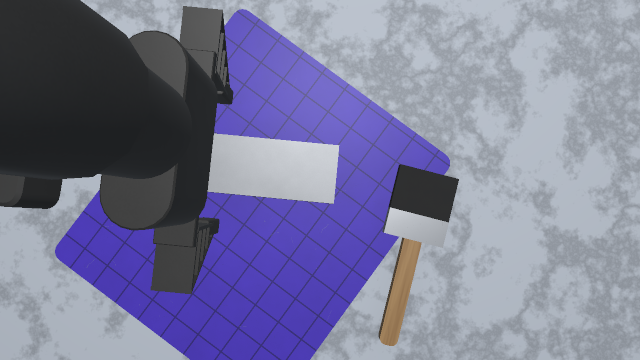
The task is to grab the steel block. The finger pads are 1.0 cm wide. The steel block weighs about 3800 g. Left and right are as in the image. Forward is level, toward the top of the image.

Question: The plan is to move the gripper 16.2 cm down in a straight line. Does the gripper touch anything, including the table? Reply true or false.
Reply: true
